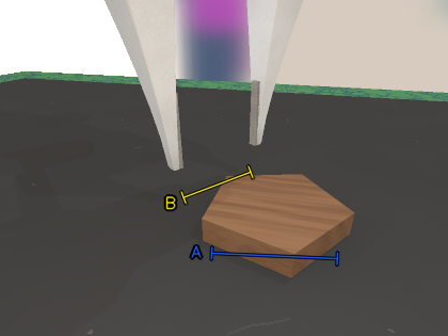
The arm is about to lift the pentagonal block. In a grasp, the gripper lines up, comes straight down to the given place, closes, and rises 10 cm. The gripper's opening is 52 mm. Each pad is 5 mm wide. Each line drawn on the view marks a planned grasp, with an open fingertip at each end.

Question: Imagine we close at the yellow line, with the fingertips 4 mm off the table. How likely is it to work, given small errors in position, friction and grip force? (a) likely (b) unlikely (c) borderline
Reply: b
